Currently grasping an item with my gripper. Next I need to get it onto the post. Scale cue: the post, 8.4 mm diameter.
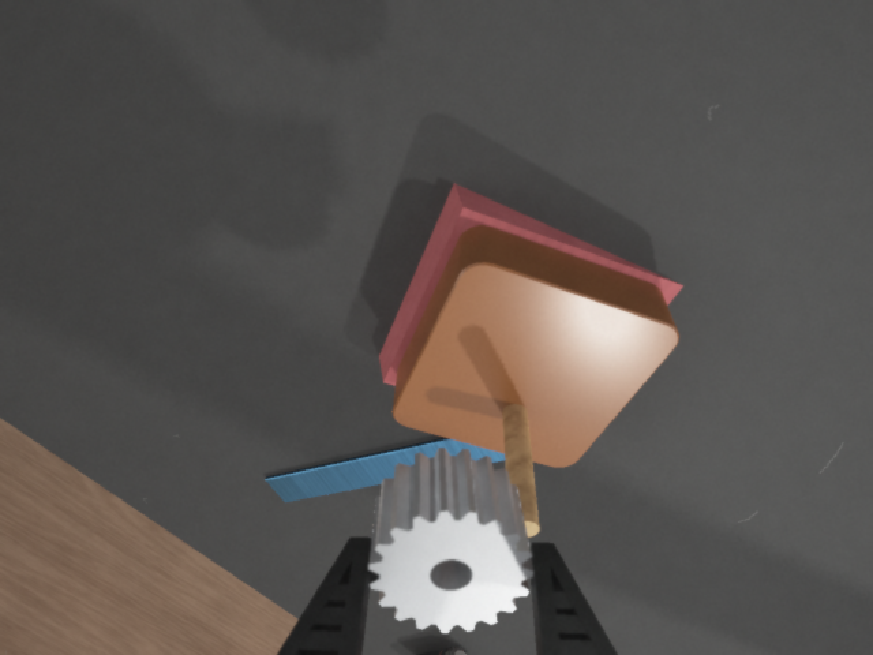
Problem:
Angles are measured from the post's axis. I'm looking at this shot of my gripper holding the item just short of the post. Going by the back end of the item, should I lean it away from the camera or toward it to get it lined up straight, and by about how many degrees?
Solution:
Away from the camera, 14.8°
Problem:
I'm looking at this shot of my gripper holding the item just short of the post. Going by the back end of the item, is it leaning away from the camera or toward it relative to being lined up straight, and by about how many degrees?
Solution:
Toward the camera, 14.8°
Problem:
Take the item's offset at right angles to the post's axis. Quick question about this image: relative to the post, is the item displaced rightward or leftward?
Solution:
It's displaced leftward.
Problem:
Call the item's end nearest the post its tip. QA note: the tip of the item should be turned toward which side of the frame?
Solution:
Right
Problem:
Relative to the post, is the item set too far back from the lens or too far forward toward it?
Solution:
Too far forward toward the lens, 33.5 mm.
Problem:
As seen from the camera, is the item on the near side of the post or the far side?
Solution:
near
